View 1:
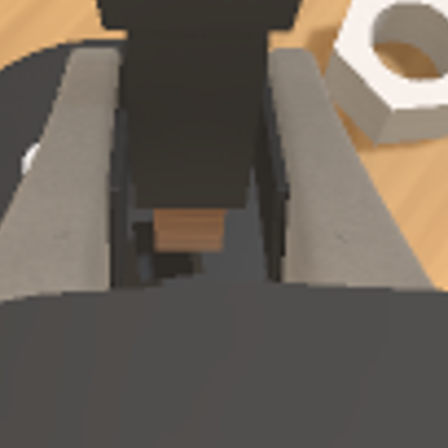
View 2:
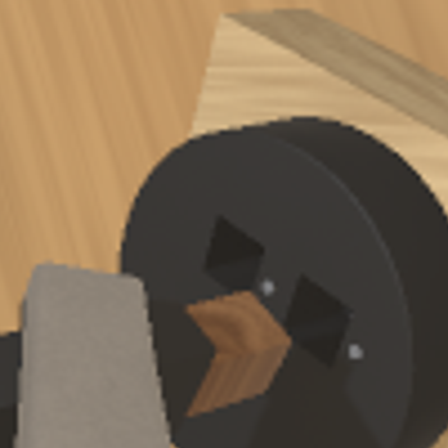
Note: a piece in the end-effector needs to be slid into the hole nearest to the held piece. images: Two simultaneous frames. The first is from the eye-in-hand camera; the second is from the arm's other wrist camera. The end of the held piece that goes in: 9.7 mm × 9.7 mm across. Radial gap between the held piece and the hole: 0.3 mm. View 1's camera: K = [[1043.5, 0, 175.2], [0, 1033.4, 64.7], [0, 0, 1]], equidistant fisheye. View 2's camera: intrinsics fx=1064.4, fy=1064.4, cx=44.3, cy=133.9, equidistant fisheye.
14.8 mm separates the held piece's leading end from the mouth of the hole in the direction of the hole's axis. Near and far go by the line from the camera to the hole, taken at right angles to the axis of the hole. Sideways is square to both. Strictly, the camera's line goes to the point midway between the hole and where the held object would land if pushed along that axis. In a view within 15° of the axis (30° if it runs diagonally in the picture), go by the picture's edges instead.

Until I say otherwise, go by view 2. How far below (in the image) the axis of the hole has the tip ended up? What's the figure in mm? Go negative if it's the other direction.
-0.3
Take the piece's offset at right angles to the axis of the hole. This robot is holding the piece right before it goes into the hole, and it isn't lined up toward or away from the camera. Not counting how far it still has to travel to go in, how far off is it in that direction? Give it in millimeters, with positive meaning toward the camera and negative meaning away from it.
+2.7 mm
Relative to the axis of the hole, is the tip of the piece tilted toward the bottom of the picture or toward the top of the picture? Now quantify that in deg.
Down, 3°
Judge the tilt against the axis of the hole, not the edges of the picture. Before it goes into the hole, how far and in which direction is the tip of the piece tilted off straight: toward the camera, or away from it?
5° toward the camera
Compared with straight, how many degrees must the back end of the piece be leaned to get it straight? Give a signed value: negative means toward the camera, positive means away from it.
-5°
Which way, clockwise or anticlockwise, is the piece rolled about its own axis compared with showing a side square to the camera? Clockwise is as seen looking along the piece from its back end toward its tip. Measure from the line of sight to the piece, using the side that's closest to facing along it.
Anticlockwise
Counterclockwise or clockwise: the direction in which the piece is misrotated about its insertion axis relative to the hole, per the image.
clockwise
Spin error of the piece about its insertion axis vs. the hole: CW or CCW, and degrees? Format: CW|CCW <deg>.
CW 9
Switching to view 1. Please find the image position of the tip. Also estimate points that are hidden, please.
[188, 222]
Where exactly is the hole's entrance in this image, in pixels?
[167, 248]
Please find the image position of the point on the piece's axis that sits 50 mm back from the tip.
[196, 16]
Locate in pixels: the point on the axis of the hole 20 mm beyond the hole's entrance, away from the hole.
[173, 201]
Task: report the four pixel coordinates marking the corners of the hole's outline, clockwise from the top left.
[131, 223], [194, 215], [204, 273], [140, 281]
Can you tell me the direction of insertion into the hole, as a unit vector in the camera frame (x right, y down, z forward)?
[-0.05, 0.50, 0.86]
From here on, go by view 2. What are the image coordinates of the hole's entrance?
[316, 321]
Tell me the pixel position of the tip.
[259, 341]
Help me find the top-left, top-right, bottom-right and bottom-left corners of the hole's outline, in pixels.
[300, 272], [353, 310], [331, 369], [280, 331]
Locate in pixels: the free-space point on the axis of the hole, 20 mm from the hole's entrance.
[219, 358]
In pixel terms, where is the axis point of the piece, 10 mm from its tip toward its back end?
[200, 358]
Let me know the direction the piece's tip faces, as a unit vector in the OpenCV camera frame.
[0.86, -0.10, 0.51]
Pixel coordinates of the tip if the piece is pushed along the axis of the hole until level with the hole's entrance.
[328, 314]
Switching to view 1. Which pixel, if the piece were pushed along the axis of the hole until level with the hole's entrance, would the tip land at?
[182, 255]
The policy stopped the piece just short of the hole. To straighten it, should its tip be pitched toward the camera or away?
Its tip should be pitched away from the camera.
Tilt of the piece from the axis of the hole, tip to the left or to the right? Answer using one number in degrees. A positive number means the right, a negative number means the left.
3
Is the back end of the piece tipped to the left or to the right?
left
